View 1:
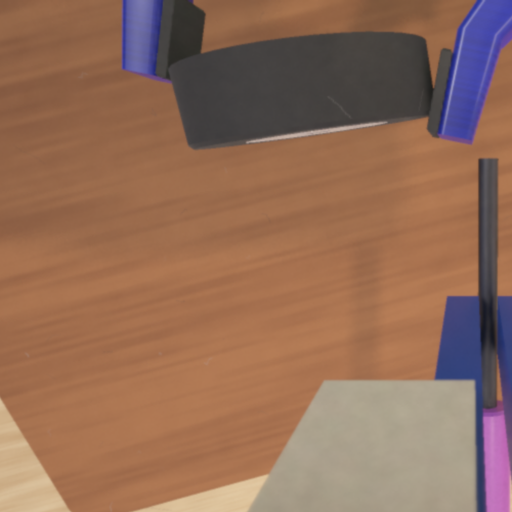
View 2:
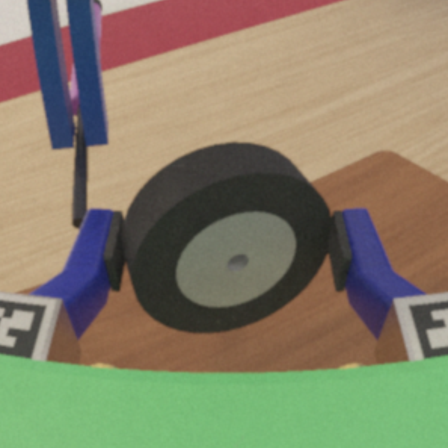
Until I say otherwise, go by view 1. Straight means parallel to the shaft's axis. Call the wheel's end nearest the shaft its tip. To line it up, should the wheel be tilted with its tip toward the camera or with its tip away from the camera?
Tilt it 7° with its tip toward the camera.
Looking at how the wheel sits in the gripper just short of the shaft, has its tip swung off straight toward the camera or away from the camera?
Its tip has swung 7° away from the camera.
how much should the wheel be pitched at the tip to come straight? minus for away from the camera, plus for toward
+7°
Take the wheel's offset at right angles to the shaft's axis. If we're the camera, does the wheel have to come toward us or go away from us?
toward us
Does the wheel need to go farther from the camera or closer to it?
Closer to the camera, by 4.5 mm.
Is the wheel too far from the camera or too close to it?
Too far from the camera, by 4.5 mm.
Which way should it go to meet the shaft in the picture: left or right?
Right
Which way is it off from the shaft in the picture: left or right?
Left
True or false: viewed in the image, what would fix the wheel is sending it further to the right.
True
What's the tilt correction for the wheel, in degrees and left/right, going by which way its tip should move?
9° left
